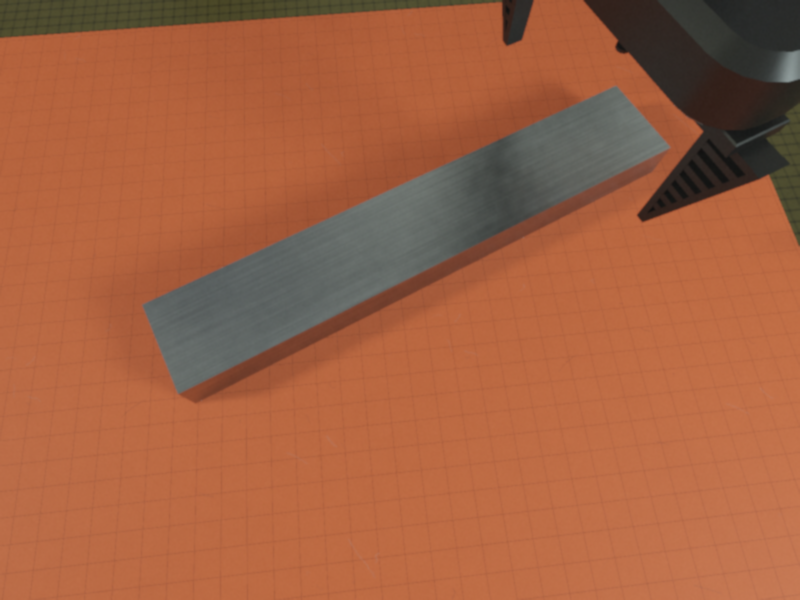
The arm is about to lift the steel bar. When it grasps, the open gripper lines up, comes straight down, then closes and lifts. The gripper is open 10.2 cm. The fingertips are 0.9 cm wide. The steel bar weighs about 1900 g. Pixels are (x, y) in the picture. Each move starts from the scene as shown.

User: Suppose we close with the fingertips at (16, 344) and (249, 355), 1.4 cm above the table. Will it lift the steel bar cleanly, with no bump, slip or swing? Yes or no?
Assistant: No

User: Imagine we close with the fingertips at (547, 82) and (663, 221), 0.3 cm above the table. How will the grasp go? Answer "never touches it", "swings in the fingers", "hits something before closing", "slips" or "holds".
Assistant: swings in the fingers
